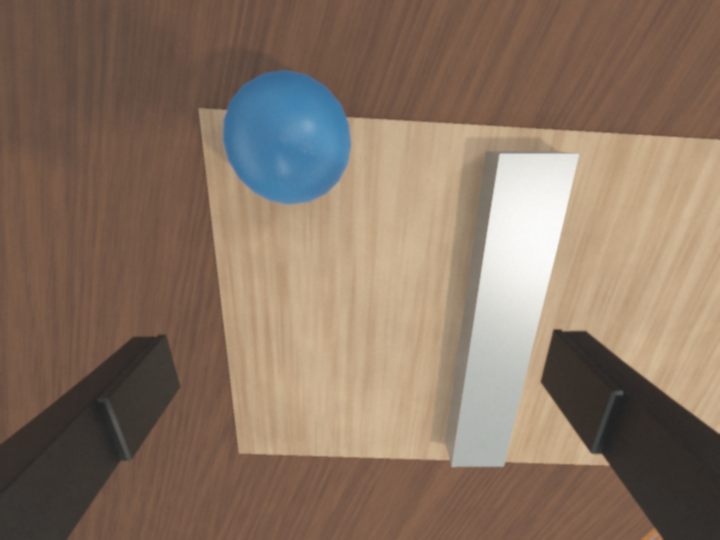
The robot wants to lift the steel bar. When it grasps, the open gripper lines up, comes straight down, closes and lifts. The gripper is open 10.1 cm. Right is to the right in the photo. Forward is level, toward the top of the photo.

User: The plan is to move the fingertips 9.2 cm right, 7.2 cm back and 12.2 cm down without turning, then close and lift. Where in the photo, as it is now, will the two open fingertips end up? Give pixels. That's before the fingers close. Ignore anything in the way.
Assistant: [419, 332] and [567, 330]

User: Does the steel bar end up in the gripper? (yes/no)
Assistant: yes
